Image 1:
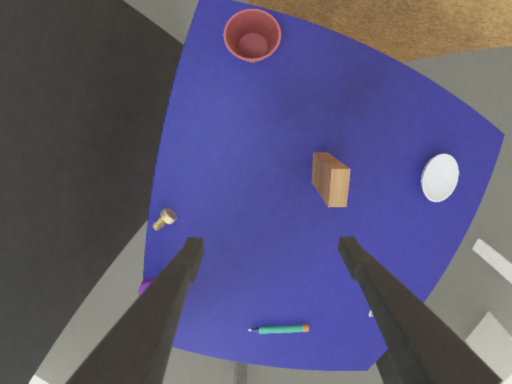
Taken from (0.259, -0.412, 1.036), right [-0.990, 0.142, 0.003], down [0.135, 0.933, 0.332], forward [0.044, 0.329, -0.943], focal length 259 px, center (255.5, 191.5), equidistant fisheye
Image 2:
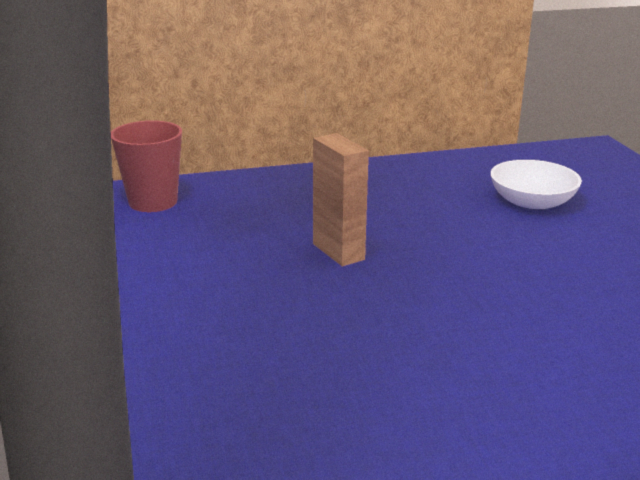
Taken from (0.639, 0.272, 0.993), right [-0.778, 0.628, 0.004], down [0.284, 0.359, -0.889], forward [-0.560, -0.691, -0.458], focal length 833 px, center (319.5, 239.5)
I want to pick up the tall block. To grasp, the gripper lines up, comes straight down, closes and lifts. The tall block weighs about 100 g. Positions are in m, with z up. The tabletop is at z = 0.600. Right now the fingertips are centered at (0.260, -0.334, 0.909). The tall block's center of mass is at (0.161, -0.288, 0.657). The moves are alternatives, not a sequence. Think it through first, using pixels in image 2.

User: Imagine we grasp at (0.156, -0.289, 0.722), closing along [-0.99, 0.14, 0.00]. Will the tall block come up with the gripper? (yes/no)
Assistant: Open fingertips: (307, 142) and (378, 128)
Their height above the table: 0.122 m
Way in: clear.
Between the pads: nothing. They close 0.007 m short of it.
Answer: no

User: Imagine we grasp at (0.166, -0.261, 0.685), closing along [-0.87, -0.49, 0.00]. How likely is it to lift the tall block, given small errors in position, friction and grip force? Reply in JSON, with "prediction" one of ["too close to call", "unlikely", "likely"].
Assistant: Open fingertips: (340, 199) and (368, 168)
Their height above the table: 0.085 m
Way in: clear.
The fingers overlap it by 0.029 m from their tips.
They meet a corner or a slope.
That's too steep for friction to hold.
Answer: {"prediction": "unlikely"}

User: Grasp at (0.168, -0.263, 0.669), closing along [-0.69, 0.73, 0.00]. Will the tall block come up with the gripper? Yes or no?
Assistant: Open fingertips: (310, 196) and (392, 201)
Their height above the table: 0.069 m
Way in: clear.
The fingers overlap it by 0.046 m from their tips.
They meet a corner or a slope.
That's too steep for friction to hold.
Answer: No

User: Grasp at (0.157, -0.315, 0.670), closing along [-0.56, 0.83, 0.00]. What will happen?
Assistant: Open fingertips: (287, 173) and (363, 182)
Their height above the table: 0.070 m
Way in: clear.
The fingers overlap it by 0.045 m from their tips.
They meet a corner or a slope.
That's too steep for friction to hold.
Answer: It slips out as the fingers close.

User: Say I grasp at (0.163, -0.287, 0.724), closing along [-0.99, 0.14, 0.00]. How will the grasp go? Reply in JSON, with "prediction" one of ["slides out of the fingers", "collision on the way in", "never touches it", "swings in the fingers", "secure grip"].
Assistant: Open fingertips: (303, 142) and (374, 128)
Their height above the table: 0.124 m
Way in: clear.
Between the pads: nothing. They close 0.009 m short of it.
Answer: {"prediction": "never touches it"}
